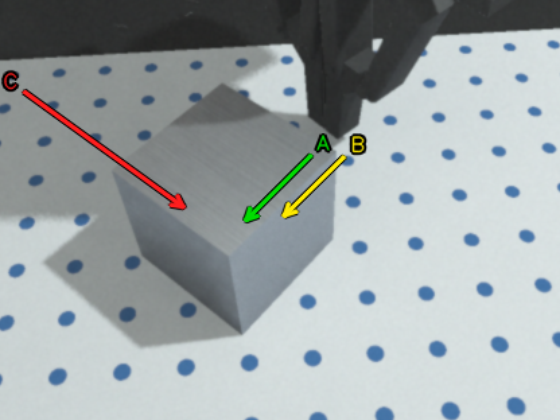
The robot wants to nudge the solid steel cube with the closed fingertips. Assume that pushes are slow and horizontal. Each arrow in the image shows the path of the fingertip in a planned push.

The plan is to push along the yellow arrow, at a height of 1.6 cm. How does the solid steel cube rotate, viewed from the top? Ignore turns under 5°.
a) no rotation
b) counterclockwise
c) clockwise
c
